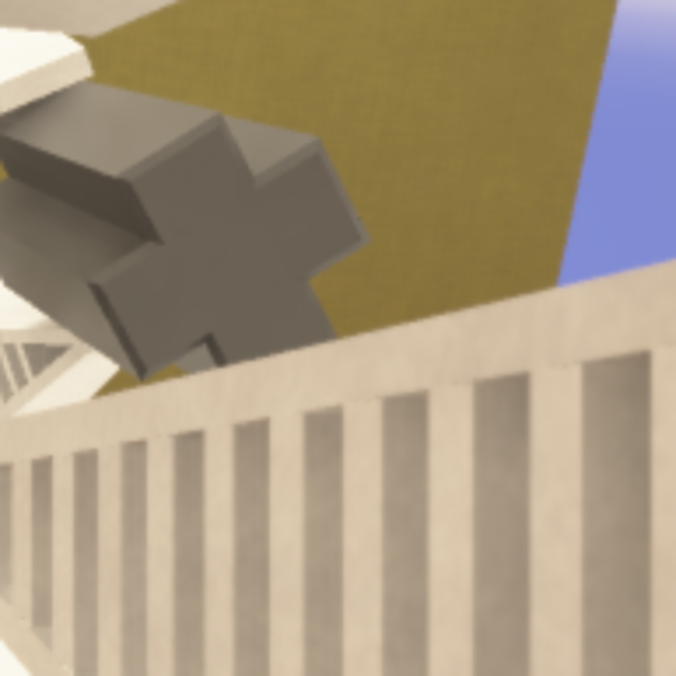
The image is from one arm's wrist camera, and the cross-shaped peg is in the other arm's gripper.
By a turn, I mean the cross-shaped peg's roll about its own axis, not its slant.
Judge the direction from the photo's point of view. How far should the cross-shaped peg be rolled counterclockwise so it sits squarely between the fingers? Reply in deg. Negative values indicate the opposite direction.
-10

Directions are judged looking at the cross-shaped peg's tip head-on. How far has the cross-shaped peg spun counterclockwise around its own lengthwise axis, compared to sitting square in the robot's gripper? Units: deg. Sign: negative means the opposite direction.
10

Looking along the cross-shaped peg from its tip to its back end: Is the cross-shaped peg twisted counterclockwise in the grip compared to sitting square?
Yes
